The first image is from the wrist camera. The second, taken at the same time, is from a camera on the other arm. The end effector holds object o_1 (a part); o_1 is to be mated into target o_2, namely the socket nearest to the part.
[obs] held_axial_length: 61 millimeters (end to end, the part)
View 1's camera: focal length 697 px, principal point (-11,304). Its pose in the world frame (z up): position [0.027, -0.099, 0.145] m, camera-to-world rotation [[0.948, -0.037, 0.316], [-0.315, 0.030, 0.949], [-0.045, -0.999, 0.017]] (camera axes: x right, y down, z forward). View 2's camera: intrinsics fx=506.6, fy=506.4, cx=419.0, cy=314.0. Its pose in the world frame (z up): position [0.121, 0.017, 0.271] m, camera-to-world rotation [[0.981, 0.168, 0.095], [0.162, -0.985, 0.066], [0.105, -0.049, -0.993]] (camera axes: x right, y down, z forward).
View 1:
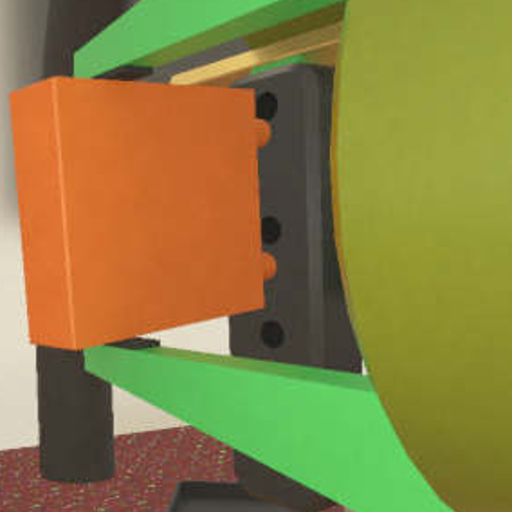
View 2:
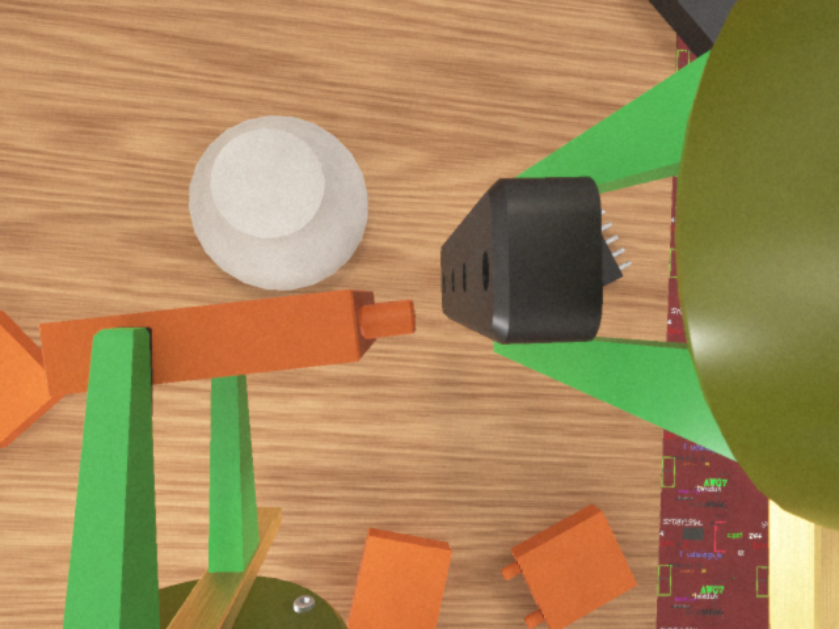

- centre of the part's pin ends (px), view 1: (262,200)
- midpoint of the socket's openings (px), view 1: (267,169)
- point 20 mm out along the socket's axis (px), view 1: (205,169)
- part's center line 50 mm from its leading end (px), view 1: (90,214)
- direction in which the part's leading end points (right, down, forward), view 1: [0.82, -0.13, 0.56]
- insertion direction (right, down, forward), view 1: [0.86, -0.10, 0.49]
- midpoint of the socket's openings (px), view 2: (473,274)
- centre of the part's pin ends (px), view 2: (414,313)
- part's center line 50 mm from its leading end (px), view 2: (173,340)
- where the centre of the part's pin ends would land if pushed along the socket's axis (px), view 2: (469,312)
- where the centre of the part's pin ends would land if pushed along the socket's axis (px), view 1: (296,199)
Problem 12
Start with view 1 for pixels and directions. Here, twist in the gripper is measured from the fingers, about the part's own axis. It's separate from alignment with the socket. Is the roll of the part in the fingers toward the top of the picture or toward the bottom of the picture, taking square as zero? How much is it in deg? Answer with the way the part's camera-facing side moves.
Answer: 0°
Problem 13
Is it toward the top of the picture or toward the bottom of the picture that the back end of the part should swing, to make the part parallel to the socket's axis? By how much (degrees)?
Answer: up, 1°
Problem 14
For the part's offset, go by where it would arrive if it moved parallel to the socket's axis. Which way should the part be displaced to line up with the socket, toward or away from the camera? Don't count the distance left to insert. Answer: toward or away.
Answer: away
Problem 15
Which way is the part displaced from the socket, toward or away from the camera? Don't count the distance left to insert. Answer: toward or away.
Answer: toward
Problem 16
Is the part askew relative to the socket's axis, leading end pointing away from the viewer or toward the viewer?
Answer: away
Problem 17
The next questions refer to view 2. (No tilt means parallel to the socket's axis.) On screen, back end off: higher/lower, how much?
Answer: Lower, 5°
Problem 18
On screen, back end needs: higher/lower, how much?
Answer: Higher, 5°
